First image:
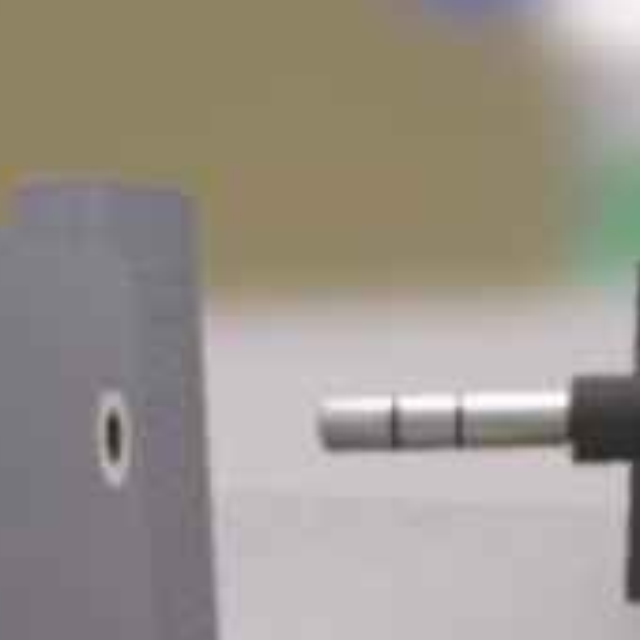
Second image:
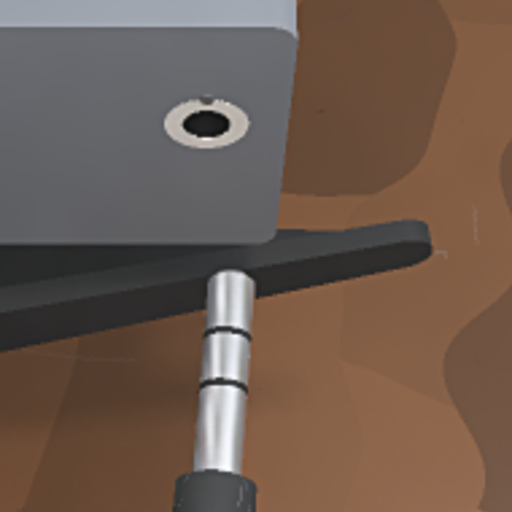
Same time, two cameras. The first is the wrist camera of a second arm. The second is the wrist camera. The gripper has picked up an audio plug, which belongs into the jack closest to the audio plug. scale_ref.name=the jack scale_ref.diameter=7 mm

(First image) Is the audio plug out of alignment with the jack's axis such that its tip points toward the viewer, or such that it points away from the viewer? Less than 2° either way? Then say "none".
away

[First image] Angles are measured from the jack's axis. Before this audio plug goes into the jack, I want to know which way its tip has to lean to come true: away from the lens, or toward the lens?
Toward the lens

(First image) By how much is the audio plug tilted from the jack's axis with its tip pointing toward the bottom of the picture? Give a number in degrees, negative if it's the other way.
0

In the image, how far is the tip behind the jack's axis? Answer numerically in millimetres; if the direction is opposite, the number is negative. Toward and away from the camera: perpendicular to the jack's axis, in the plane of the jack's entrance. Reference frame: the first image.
+3.3

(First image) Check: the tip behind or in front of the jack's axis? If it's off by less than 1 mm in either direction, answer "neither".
behind
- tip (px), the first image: [319, 427]
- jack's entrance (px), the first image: [114, 436]
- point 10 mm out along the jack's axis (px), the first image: [194, 435]
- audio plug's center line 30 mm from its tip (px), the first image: [572, 420]
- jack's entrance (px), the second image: [206, 124]
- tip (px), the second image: [232, 277]
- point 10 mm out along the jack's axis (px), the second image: [207, 184]
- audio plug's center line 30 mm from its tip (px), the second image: [216, 485]
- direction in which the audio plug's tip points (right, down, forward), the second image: [0.08, -0.90, 0.43]
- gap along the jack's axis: 25.0 mm
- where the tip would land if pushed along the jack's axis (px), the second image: [229, 123]
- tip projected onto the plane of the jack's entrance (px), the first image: [121, 431]
